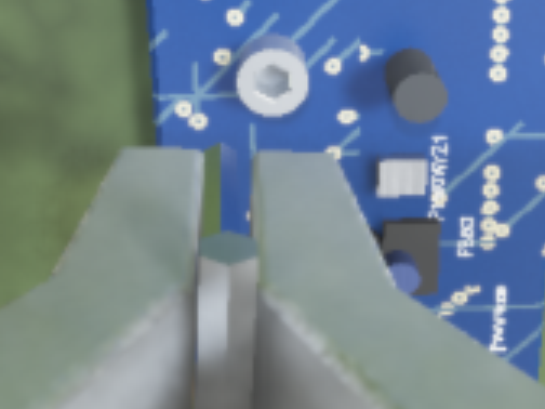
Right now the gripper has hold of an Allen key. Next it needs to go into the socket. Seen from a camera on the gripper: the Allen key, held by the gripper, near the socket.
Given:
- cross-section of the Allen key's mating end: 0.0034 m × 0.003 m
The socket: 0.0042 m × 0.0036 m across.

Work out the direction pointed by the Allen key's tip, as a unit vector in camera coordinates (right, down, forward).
[-0.04, -0.35, 0.94]

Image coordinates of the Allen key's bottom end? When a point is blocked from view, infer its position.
(219, 158)

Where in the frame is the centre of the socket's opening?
(272, 83)

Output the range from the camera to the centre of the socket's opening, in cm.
10.8 cm

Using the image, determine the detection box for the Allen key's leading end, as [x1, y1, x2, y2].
[203, 142, 236, 174]

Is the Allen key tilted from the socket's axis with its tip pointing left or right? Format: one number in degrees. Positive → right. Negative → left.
-1

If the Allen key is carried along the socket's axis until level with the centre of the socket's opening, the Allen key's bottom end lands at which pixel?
(223, 81)

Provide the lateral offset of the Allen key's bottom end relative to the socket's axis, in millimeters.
5.4
